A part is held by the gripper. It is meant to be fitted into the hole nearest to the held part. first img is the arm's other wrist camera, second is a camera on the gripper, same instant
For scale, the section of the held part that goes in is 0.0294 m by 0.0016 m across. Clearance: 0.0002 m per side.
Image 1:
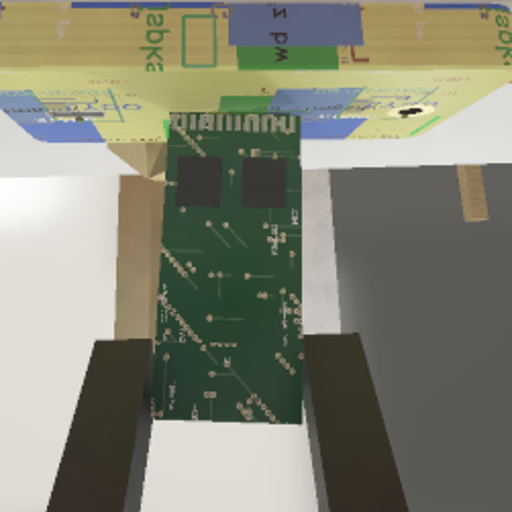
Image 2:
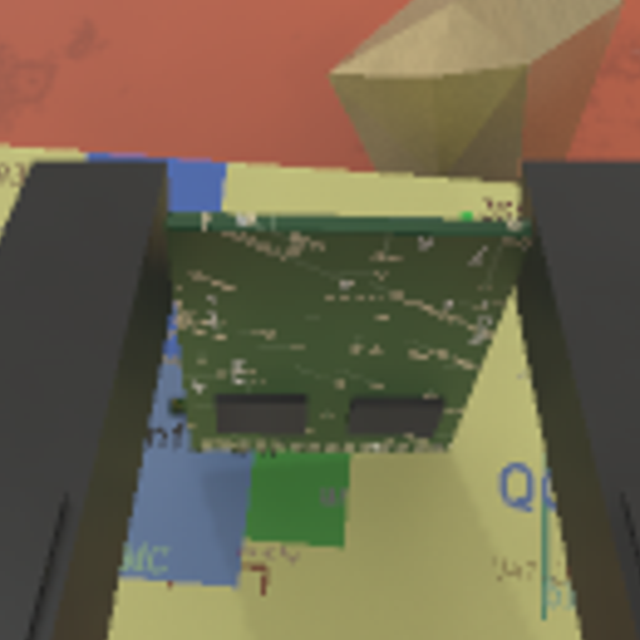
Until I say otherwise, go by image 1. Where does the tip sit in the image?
(235, 114)

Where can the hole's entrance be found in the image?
(246, 112)

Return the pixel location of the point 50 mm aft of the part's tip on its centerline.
(228, 358)

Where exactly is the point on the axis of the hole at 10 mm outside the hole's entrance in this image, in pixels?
(248, 155)

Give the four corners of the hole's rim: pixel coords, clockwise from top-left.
(181, 112), (311, 111), (309, 113), (182, 114)

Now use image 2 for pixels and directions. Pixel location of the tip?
(319, 445)

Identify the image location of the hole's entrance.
(296, 416)

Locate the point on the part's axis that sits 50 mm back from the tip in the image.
(342, 277)

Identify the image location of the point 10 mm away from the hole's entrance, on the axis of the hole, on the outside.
(294, 389)

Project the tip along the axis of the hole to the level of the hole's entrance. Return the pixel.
(319, 448)

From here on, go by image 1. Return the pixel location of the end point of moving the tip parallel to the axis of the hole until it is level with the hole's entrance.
(234, 109)

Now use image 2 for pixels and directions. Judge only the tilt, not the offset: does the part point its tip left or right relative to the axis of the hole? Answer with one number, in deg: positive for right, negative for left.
-3

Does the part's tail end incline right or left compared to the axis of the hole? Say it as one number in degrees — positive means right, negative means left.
+3

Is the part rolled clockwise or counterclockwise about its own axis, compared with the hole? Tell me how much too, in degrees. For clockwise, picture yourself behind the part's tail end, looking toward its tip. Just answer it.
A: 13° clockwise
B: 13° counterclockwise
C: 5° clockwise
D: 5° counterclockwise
D

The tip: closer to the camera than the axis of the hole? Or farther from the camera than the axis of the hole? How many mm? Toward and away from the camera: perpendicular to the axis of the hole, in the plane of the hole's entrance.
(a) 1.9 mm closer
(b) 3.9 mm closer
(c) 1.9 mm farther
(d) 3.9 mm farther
b

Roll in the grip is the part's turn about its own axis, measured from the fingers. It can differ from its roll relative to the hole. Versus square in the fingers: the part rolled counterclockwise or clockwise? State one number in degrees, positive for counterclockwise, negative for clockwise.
0
